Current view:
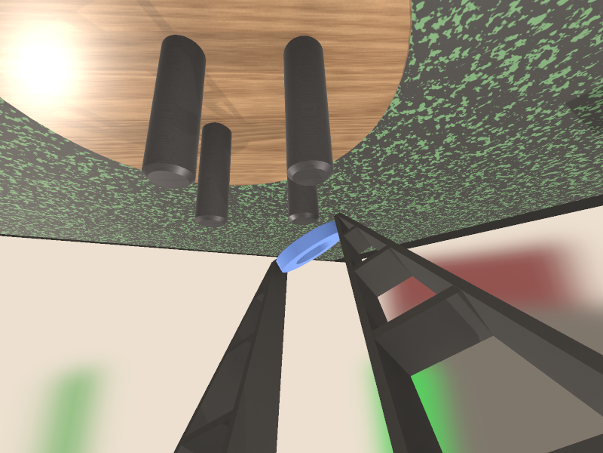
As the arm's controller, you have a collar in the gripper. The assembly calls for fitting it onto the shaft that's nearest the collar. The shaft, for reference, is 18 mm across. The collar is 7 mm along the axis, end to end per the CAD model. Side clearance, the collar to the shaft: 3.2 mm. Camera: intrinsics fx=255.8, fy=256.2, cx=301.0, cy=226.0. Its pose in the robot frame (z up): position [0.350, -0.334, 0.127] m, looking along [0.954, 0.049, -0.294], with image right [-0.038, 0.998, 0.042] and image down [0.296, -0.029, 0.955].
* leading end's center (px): (308, 242)
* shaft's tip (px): (303, 221)
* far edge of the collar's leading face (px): (308, 249)
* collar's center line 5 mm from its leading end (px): (312, 249)
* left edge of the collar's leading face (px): (276, 261)
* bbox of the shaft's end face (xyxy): [292, 217, 315, 224]
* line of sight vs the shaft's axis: 72°
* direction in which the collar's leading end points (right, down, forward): [-0.52, -0.81, 0.27]
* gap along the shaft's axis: 11.7 mm
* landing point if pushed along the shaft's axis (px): (307, 223)
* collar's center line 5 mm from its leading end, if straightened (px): (308, 250)
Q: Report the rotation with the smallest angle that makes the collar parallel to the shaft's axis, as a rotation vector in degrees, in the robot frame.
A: [29, 2, 0]
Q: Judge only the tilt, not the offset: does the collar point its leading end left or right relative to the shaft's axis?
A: left
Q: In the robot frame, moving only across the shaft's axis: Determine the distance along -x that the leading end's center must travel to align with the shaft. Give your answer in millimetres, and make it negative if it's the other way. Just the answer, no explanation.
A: 3.6
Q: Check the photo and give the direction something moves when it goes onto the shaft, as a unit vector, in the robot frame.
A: [0.00, 0.00, -1.00]
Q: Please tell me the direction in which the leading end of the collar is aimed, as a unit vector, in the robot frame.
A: [0.04, -0.48, -0.87]
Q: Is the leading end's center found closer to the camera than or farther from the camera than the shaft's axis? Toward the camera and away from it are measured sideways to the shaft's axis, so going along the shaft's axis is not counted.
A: farther
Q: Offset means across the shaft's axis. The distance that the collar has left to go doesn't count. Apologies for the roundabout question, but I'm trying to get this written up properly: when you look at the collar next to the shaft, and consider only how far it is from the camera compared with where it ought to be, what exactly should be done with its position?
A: Move it closer to the camera
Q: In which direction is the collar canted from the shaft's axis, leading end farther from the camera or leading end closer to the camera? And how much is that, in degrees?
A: 0°
